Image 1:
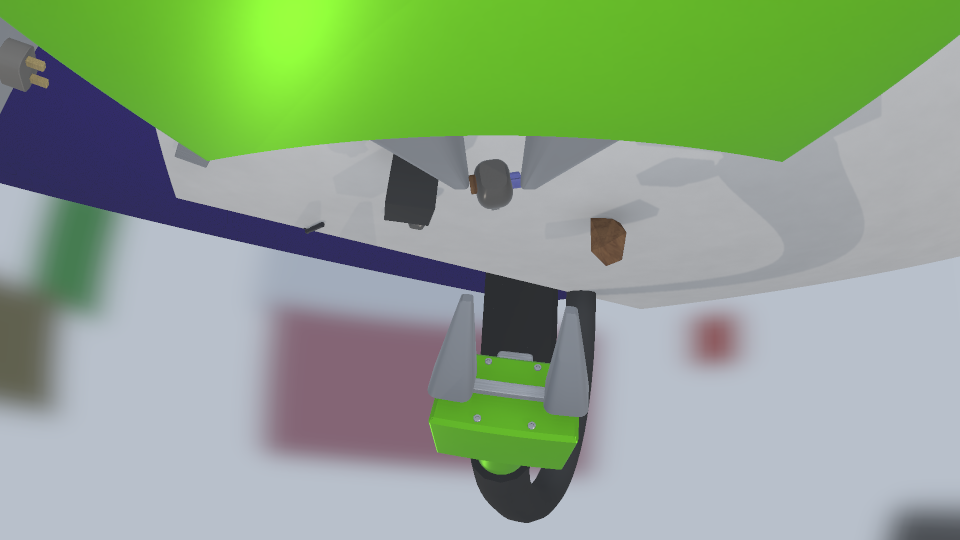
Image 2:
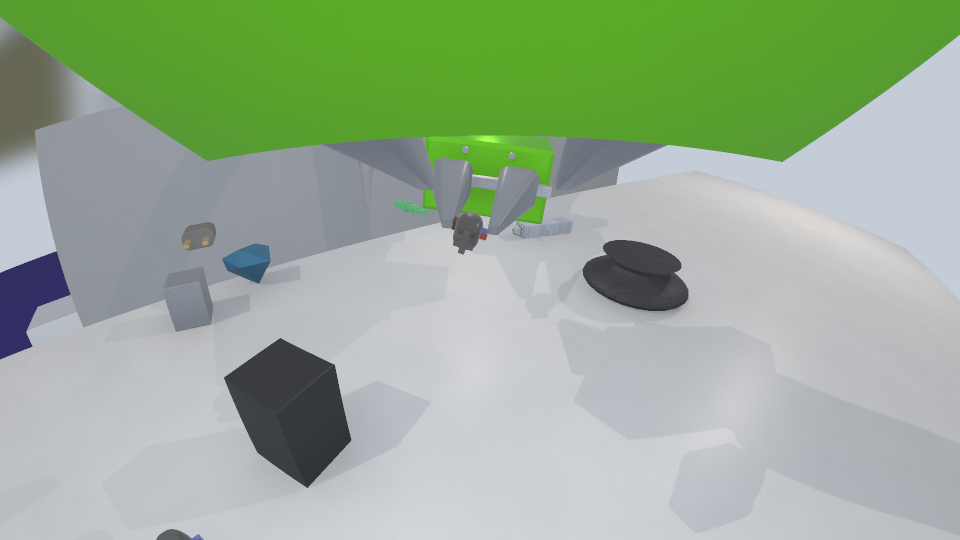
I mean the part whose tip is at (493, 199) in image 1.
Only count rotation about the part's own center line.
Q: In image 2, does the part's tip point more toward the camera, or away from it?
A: toward
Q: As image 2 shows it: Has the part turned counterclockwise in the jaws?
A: no
